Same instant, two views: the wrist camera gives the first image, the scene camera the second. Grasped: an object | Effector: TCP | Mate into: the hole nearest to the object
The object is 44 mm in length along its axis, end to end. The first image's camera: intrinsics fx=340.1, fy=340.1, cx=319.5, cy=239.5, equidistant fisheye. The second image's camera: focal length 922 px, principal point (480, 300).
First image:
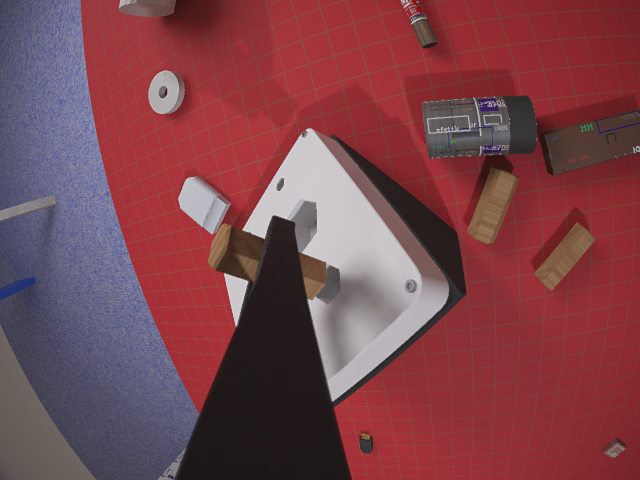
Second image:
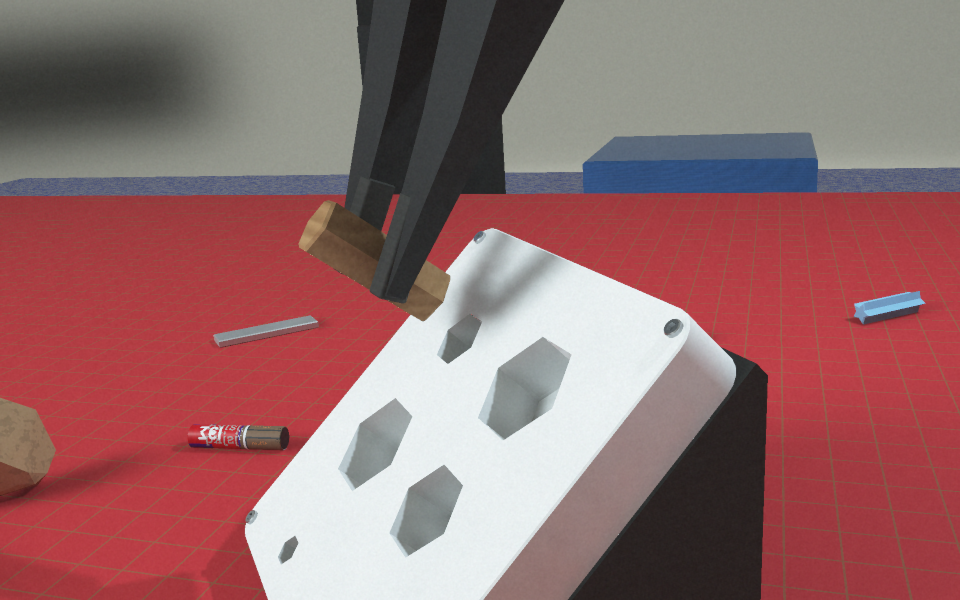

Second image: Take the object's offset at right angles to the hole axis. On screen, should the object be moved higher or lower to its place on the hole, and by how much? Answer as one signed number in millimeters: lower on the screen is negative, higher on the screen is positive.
-4.7 mm
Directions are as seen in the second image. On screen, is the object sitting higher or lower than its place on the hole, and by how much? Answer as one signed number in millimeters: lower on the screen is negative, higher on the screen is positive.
+4.7 mm
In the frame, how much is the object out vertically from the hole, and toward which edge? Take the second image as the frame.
4.7 mm, toward the top edge
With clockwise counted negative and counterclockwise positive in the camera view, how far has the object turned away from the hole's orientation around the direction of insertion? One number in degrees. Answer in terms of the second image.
+3°
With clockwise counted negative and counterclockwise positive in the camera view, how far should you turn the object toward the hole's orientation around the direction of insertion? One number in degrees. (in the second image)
-3°
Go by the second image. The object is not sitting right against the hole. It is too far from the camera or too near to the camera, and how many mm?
Too far from the camera, by 5.7 mm.
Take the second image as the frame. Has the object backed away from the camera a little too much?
Yes
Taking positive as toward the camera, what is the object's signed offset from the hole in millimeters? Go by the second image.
-5.7 mm
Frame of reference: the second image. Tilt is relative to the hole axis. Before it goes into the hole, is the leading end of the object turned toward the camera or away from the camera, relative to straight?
toward
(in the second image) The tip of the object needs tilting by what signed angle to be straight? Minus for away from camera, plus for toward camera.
-2°
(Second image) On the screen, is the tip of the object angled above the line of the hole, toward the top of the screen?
Yes
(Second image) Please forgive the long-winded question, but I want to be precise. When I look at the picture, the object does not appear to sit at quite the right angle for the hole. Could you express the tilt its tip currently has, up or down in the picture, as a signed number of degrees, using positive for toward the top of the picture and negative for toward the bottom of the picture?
+8°
